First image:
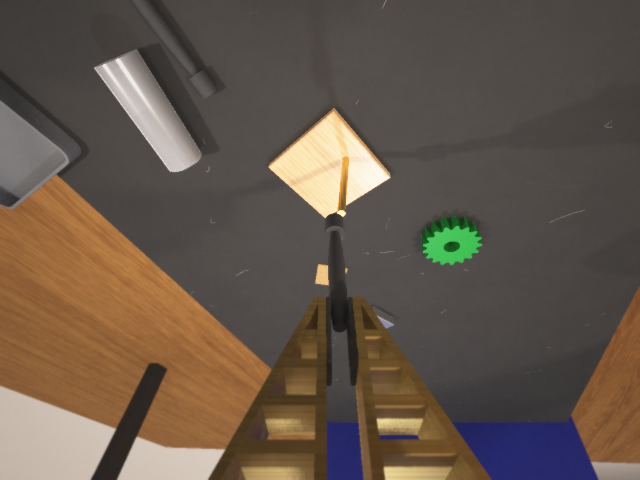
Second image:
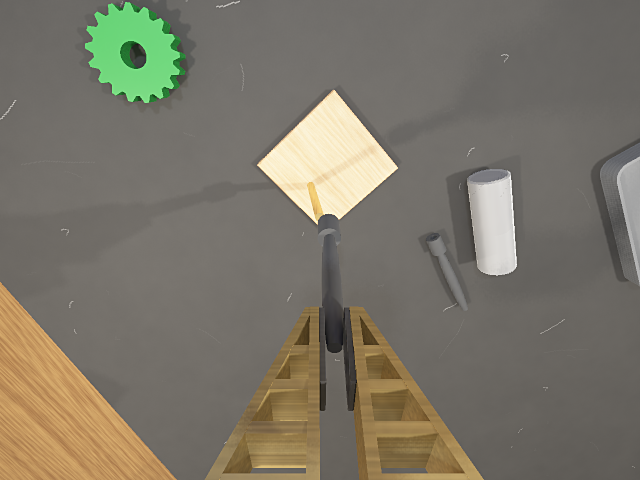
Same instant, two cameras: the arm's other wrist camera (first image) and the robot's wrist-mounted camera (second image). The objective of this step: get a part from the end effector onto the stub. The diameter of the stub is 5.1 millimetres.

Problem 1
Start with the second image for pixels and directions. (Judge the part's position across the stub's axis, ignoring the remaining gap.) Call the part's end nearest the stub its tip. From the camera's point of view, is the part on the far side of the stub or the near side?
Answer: The far side

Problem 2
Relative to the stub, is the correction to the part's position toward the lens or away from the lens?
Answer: Toward the lens

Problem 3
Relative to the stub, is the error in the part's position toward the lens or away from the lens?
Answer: Away from the lens

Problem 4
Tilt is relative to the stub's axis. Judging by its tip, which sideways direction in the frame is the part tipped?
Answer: Right

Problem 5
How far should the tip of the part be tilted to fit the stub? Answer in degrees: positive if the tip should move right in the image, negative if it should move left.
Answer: -8.0°

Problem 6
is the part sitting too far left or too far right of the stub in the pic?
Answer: too far right

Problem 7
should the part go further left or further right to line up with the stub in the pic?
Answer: further left

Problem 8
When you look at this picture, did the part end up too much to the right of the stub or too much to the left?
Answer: right

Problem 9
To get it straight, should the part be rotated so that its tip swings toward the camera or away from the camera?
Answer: Away from the camera

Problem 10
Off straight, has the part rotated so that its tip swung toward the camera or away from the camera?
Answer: Toward the camera
